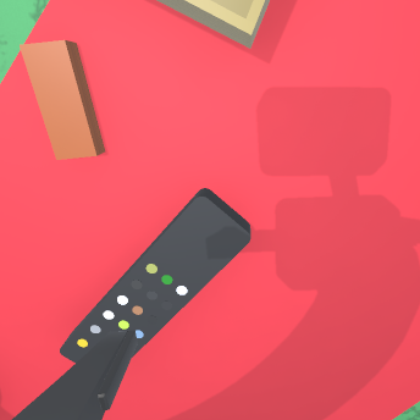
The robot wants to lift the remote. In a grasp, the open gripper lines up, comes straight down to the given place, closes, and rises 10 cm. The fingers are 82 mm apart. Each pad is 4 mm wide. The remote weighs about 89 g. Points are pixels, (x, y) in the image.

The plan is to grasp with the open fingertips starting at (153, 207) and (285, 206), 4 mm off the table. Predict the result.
A finger catches its edge, and pushes it aside.
